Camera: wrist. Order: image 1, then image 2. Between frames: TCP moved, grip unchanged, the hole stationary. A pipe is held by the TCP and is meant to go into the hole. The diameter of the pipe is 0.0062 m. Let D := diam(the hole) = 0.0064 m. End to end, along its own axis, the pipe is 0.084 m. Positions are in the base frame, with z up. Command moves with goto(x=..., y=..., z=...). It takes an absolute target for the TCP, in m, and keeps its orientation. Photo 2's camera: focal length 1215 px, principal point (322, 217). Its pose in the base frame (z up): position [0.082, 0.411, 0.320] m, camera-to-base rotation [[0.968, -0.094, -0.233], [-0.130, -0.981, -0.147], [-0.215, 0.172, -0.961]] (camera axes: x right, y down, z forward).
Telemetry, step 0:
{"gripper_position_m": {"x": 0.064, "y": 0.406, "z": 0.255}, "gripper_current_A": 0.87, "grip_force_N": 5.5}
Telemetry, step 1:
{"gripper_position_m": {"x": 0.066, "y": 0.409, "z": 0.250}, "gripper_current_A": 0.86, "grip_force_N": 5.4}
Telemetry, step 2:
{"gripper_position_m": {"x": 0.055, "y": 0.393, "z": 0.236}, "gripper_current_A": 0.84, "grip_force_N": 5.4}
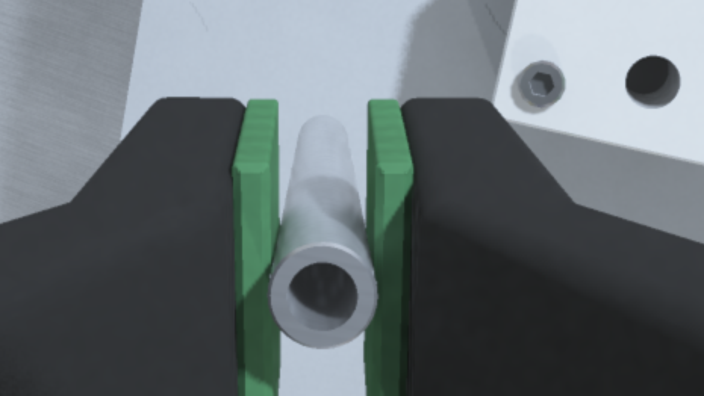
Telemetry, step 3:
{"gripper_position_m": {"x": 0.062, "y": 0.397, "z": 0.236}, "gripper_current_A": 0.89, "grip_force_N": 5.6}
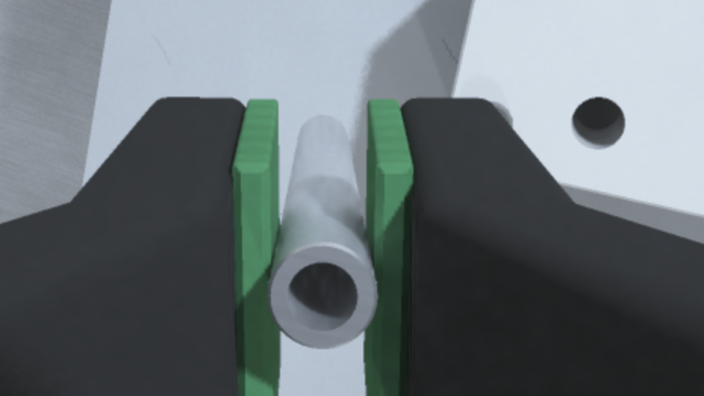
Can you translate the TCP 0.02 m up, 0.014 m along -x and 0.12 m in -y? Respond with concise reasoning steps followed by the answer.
Now at {"x": 0.062, "y": 0.397, "z": 0.236}
Move by {"x": -0.014, "y": -0.120, "z": 0.020}
x: 0.062 - 0.014 = 0.048
y: 0.397 - 0.120 = 0.277
z: 0.236 + 0.020 = 0.256
Answer: goto(x=0.048, y=0.277, z=0.256)
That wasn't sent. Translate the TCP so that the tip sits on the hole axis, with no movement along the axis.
goto(x=0.095, y=0.395, z=0.236)
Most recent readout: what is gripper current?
0.89 A
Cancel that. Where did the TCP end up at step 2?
{"x": 0.055, "y": 0.393, "z": 0.236}
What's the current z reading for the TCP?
0.236
